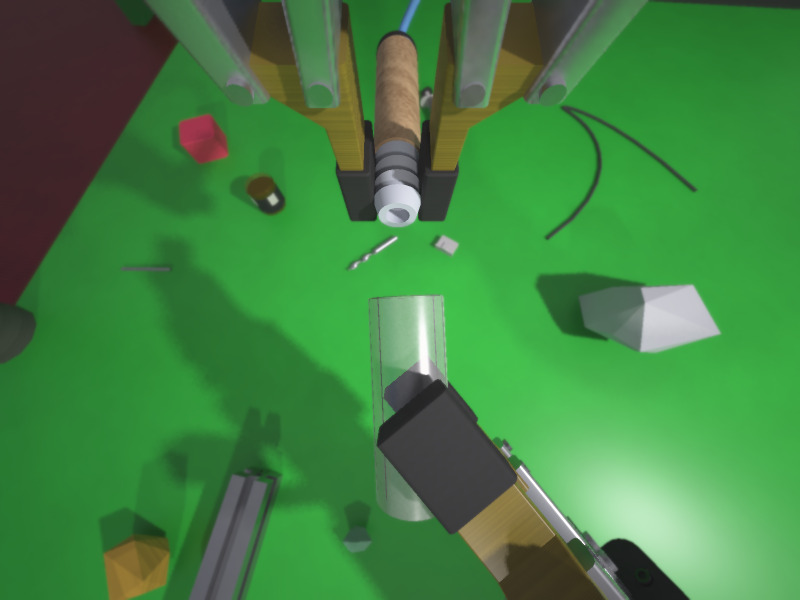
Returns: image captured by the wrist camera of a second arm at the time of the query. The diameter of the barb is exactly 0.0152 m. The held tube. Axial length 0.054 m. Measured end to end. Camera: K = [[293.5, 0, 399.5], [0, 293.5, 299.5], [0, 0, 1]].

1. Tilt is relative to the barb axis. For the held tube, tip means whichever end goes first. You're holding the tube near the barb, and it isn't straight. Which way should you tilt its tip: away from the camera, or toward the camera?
away

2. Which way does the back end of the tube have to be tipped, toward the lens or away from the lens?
Toward the lens

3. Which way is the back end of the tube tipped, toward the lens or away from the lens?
Away from the lens

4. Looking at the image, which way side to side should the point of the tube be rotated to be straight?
Right

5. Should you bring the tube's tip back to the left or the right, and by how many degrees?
The right, 2.0°

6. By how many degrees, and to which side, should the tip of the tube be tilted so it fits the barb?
2.0° to the right

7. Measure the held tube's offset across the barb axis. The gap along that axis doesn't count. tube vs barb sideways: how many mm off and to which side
2.1 mm, right

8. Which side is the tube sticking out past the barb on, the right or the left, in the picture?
right

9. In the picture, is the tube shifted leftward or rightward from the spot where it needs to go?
It's shifted rightward.
